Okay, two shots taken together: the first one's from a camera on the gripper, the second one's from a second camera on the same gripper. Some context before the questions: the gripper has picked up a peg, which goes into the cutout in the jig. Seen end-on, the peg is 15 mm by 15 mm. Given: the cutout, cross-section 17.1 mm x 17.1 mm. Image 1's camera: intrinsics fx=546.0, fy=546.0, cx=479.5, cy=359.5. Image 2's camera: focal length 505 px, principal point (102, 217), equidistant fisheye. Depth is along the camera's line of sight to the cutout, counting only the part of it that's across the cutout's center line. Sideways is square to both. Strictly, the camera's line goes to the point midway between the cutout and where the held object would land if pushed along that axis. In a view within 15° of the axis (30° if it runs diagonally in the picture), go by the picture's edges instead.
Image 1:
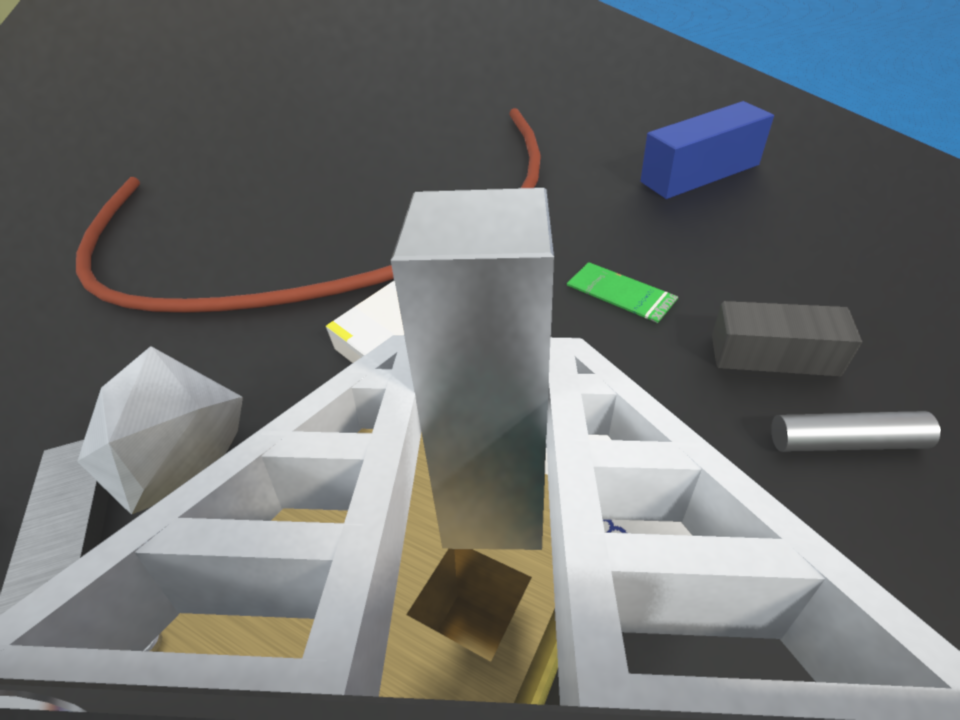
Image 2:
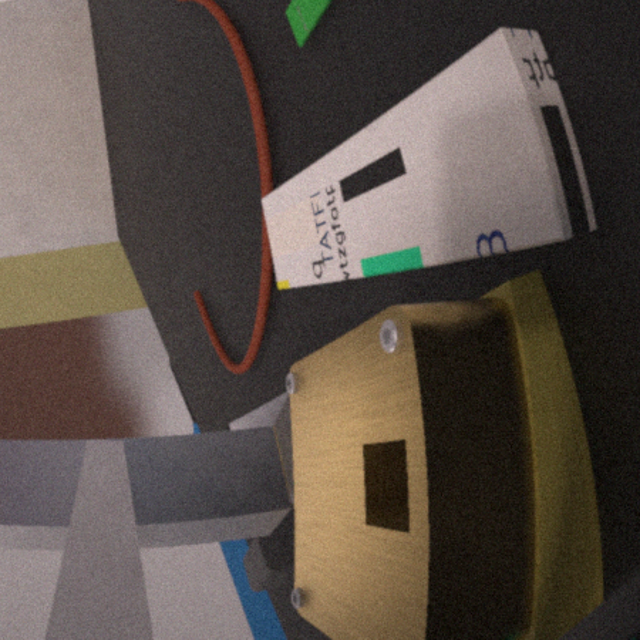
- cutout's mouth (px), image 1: (470, 595)
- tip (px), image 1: (493, 507)
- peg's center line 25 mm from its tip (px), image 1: (486, 396)
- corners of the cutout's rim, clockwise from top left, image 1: (453, 540), (532, 577), (490, 661), (405, 614)
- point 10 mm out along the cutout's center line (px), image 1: (469, 565)
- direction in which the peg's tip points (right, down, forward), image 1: [0.05, 0.76, 0.64]
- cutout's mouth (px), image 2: (384, 485)
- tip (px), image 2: (273, 482)
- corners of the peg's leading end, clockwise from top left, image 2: (274, 425), (293, 507), (270, 534), (257, 462)
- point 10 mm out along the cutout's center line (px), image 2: (337, 494)
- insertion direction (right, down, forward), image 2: [1.00, 0.00, -0.02]
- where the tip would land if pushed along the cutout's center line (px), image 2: (390, 465)
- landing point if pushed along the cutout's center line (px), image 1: (492, 583)

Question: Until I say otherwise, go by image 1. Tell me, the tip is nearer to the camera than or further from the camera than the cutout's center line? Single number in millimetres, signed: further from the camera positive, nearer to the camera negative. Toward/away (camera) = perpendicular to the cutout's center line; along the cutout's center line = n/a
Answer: 2.3

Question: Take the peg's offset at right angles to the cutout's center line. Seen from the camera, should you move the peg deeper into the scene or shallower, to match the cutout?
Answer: Shallower

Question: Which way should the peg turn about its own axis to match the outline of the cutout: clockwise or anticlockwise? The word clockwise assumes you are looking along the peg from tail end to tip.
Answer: clockwise

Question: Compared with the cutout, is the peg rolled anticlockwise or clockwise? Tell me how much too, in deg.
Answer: anticlockwise, 25°

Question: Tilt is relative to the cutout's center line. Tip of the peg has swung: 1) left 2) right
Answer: 2

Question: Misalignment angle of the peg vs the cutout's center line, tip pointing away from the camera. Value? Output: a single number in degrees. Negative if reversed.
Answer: 1

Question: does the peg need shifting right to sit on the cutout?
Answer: no

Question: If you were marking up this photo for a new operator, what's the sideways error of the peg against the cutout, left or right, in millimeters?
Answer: Right, 4.1 mm

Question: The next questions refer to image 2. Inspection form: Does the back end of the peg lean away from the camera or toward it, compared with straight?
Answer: The back end leans 2° away from the camera.

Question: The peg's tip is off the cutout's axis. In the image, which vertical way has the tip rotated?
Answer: Up

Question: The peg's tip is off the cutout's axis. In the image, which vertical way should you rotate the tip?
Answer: Down
